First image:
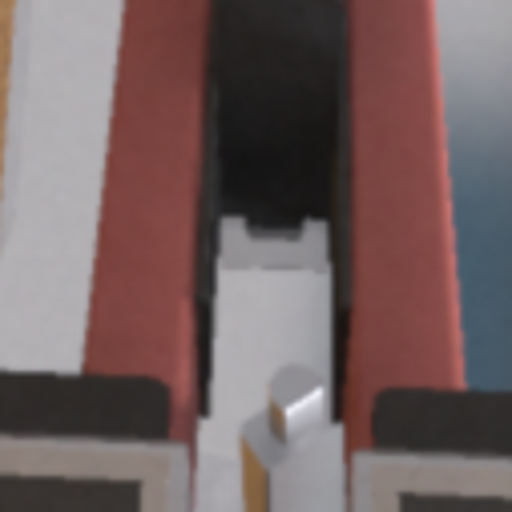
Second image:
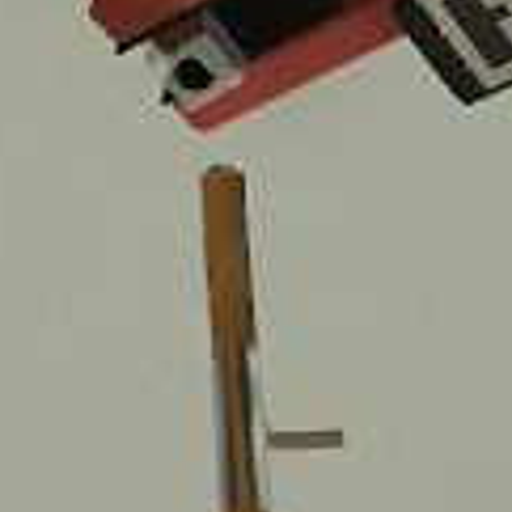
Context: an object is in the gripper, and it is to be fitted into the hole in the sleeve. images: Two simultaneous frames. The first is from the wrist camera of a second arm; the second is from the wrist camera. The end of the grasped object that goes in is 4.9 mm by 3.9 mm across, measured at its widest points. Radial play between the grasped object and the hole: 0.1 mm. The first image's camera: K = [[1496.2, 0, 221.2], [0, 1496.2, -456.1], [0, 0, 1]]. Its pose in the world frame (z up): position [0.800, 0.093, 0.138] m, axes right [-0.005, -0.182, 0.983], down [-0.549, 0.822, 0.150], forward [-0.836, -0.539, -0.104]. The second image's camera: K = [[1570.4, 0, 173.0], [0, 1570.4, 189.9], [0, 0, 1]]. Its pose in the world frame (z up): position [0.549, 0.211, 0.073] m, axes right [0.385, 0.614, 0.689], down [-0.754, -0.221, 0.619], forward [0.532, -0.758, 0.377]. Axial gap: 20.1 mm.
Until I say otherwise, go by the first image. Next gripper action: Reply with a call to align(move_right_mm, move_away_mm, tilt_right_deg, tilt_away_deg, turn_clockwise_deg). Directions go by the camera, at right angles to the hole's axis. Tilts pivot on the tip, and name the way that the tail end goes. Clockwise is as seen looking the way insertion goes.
align(-2.2, 2.5, -1, 4, -35)
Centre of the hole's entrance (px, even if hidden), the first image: (274, 223)
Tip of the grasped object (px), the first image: (295, 388)
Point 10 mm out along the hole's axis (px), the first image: (273, 294)
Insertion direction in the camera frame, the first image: [-0.01, -0.85, -0.52]
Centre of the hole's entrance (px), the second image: (195, 73)
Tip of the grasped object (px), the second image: (220, 180)
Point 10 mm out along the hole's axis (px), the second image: (193, 123)
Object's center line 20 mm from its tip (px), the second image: (229, 299)
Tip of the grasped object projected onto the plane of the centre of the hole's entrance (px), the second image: (222, 75)
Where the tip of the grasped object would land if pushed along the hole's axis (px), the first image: (299, 252)
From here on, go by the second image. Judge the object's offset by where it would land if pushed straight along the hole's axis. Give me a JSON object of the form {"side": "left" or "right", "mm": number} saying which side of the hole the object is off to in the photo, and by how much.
{"side": "right", "mm": 3.3}
